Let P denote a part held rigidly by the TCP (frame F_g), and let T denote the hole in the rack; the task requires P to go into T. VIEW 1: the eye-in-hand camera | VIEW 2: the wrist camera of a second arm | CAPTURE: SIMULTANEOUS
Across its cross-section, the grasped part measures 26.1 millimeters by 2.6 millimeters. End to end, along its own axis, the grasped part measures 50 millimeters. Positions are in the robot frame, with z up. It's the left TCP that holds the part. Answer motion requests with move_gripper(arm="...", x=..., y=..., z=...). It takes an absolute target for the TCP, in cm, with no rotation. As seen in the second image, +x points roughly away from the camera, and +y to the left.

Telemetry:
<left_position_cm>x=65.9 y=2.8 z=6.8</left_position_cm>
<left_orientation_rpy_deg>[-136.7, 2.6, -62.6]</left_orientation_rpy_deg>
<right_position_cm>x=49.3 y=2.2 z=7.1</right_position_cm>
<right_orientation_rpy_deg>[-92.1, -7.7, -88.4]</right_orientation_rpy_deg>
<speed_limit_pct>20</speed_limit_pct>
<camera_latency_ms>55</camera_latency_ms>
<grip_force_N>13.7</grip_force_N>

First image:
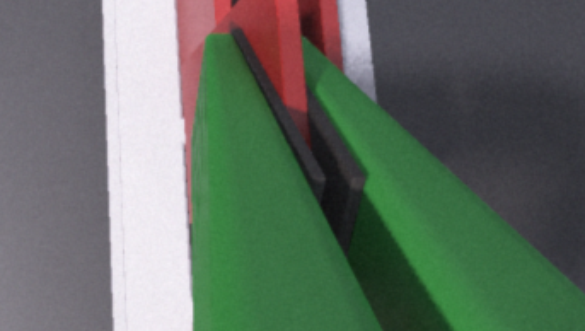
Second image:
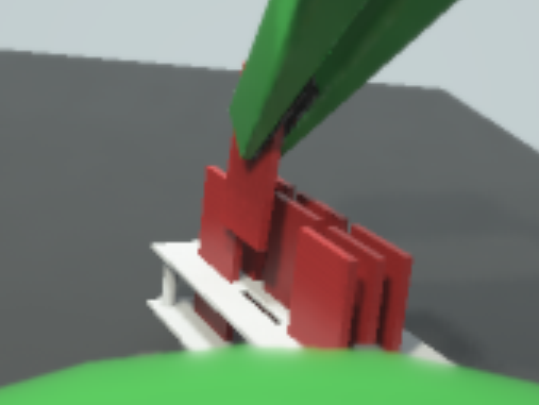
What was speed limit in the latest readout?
20%
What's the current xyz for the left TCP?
x=65.9 y=2.8 z=6.8
